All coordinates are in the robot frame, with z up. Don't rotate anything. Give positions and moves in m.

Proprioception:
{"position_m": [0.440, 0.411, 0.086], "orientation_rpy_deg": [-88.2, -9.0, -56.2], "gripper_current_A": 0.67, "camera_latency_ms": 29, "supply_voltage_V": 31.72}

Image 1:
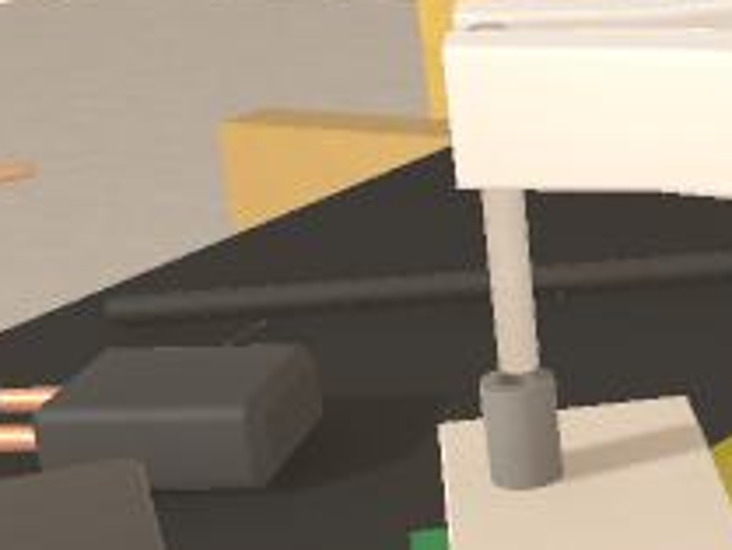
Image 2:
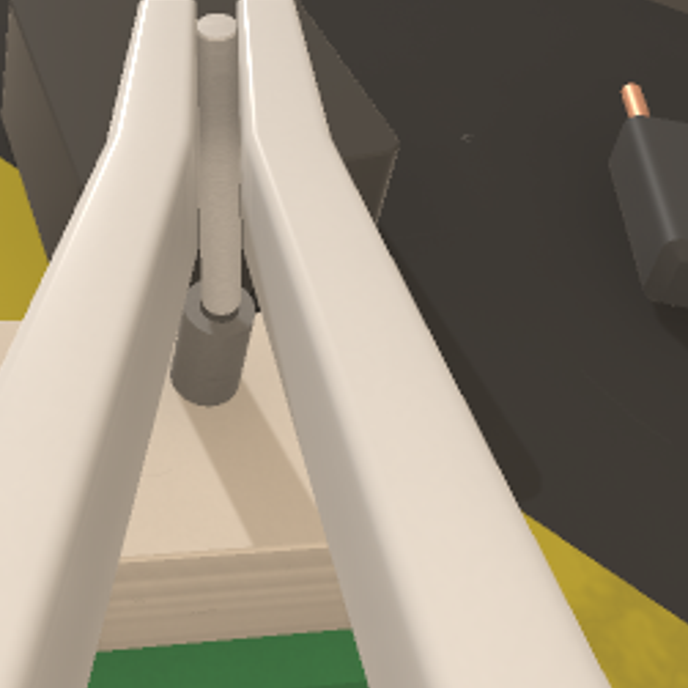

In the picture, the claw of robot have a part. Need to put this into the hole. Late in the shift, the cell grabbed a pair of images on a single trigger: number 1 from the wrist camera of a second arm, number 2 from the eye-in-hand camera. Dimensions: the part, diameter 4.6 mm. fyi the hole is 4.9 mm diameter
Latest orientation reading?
[-88.2, -9.0, -56.2]
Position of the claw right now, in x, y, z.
[0.440, 0.411, 0.086]
